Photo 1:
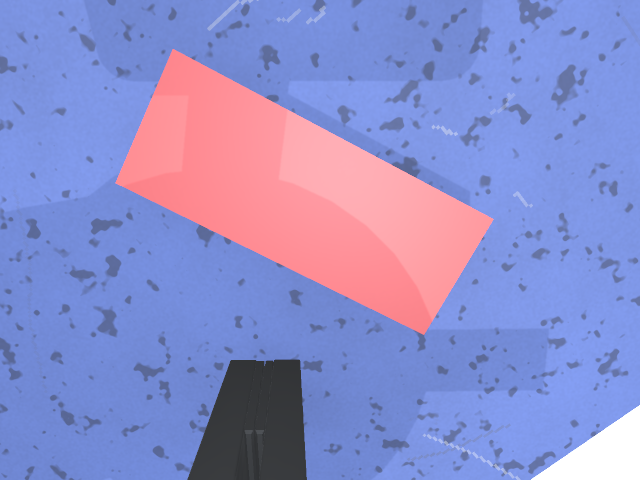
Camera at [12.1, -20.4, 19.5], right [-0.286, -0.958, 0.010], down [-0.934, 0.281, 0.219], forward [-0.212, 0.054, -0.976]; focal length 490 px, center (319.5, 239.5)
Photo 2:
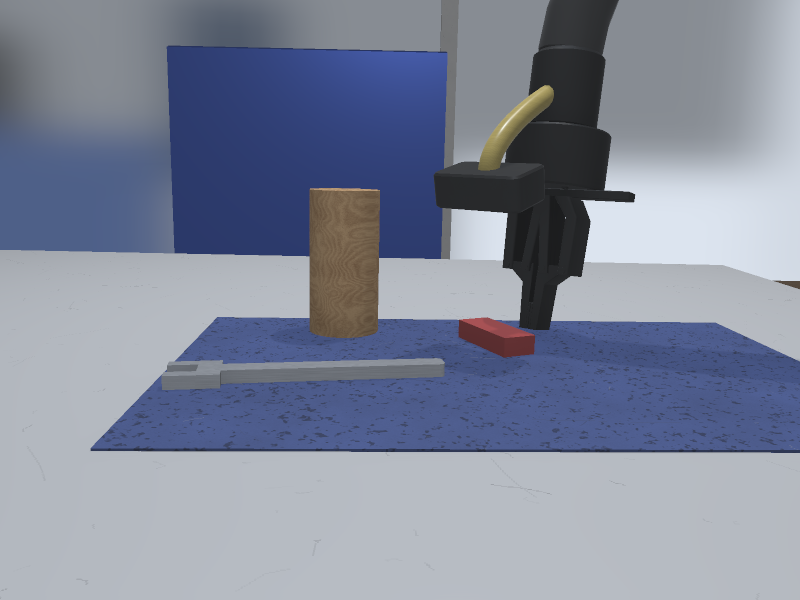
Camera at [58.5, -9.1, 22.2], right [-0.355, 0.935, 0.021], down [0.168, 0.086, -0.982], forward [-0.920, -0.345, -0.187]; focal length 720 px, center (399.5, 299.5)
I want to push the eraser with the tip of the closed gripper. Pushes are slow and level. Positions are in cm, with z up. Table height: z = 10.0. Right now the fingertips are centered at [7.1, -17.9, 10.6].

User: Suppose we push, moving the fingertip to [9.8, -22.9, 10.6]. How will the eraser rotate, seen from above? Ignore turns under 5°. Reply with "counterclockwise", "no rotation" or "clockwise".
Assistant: counterclockwise

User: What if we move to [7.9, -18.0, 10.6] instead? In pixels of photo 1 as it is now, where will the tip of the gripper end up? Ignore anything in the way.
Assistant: [257, 371]
